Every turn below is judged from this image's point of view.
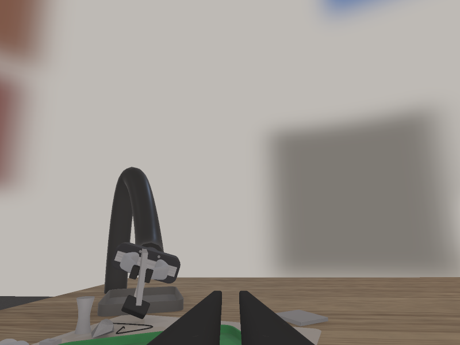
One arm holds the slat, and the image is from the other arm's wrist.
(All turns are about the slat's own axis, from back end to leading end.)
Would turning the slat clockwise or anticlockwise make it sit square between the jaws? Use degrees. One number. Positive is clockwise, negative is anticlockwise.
12
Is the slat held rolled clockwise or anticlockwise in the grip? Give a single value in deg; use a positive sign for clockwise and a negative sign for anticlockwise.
-12
